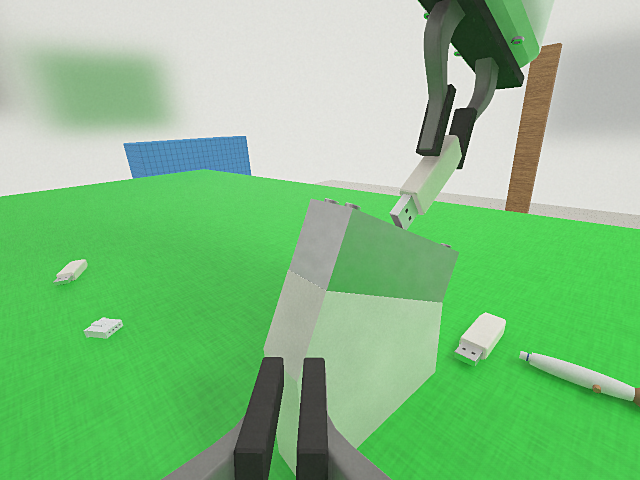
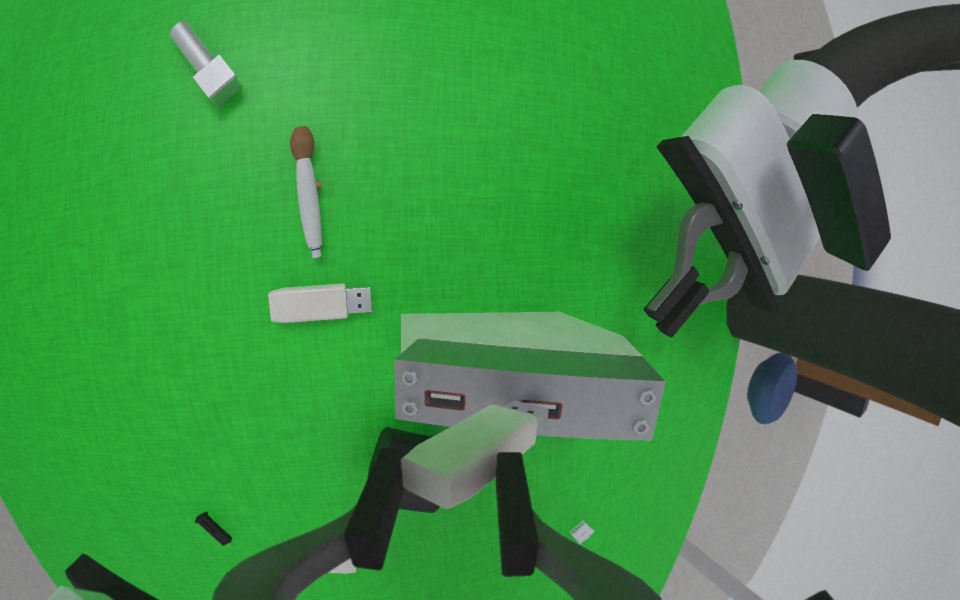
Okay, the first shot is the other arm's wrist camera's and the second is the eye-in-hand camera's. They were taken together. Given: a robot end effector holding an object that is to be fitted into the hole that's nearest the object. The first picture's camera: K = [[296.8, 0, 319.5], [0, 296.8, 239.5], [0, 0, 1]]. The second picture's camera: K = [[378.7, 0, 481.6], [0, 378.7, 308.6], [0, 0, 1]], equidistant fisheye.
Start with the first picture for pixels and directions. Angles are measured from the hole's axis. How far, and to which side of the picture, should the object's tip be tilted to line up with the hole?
16° to the right
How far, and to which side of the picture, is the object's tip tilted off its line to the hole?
16° to the left
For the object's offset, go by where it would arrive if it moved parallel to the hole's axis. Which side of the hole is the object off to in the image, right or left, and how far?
Right, 2.5 mm
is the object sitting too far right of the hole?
yes
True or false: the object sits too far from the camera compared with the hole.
True
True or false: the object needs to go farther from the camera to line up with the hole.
False
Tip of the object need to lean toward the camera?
No
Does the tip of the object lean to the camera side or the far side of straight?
It leans to the camera side, by 22°.
